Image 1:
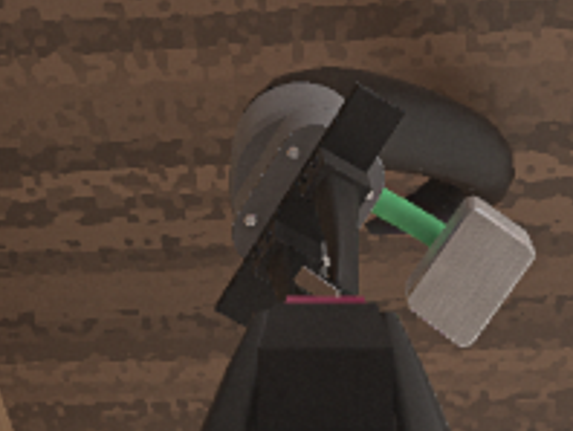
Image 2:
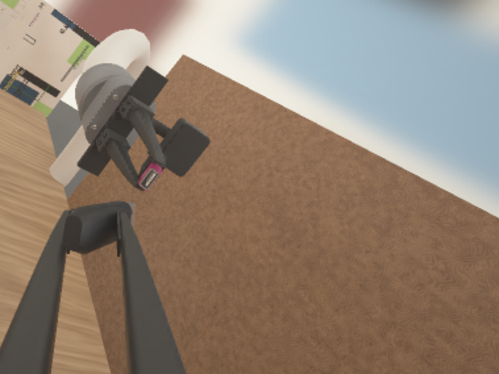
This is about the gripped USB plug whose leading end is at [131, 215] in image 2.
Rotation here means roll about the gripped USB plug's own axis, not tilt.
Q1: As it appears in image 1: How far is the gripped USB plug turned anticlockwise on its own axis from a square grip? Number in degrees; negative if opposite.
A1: 7

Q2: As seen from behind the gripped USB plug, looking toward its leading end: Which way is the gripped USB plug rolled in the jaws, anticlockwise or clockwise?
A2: clockwise

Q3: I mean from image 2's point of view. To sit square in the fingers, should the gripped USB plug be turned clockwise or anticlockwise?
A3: anticlockwise

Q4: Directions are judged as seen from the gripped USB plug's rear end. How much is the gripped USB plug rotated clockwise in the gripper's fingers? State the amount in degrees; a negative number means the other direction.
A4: 7
